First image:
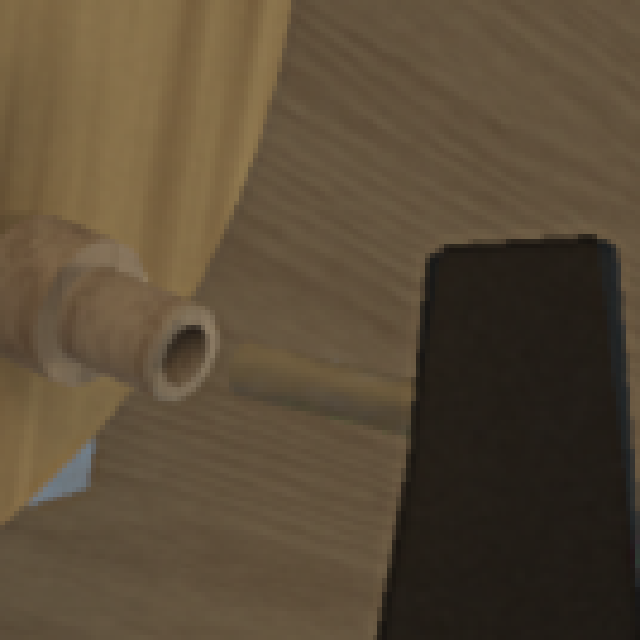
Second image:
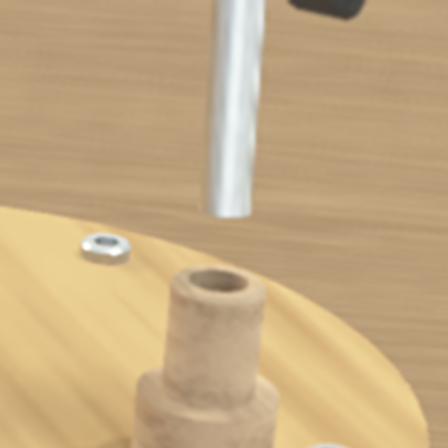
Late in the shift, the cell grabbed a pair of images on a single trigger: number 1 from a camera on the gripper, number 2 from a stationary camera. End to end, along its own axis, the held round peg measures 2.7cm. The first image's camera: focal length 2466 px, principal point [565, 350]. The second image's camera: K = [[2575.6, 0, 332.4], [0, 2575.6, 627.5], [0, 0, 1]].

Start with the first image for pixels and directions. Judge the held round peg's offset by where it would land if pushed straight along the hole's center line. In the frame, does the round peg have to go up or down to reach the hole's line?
It has to go down in the frame.
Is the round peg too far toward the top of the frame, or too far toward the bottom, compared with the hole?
Too far toward the top
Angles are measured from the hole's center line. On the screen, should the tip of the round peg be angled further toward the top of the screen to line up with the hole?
Yes
